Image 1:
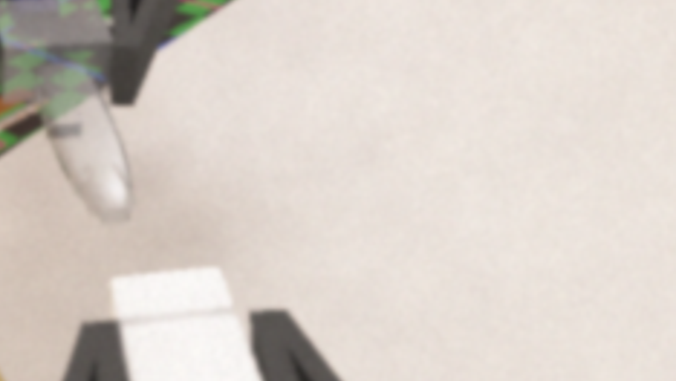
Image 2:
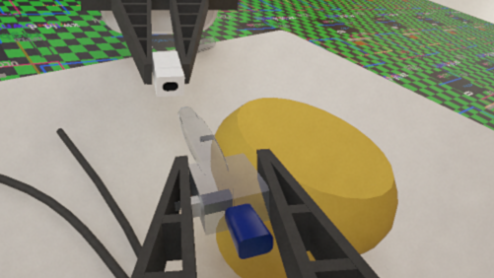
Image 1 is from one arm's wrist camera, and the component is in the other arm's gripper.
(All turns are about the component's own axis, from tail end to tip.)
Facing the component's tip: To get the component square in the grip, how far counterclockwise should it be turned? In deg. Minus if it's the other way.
-1
